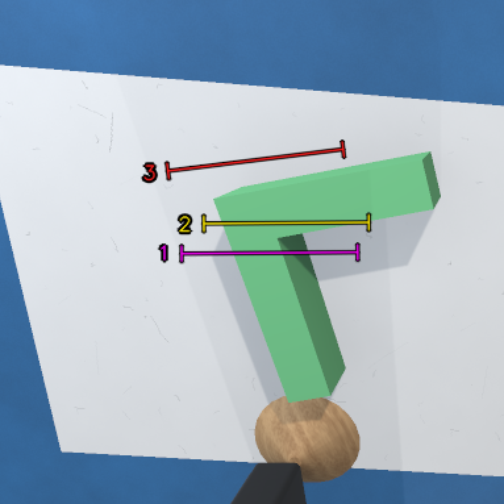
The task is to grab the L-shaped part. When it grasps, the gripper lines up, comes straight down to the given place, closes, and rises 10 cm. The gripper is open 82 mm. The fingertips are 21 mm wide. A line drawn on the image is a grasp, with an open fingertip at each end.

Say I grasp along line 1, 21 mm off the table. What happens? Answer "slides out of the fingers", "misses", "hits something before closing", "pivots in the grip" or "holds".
holds
